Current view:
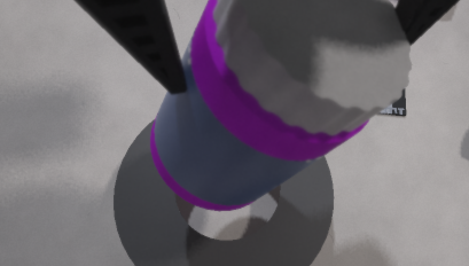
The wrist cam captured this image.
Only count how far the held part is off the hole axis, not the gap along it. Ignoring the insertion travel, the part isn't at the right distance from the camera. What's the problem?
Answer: It's too far from the camera.
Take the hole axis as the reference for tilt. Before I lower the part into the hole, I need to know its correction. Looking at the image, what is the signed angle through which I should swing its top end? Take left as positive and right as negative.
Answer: 24.1°
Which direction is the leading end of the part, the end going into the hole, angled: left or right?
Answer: left
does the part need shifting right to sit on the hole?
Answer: yes
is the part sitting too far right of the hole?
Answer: no
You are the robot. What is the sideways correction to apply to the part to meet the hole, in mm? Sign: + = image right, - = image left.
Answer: +2.5 mm
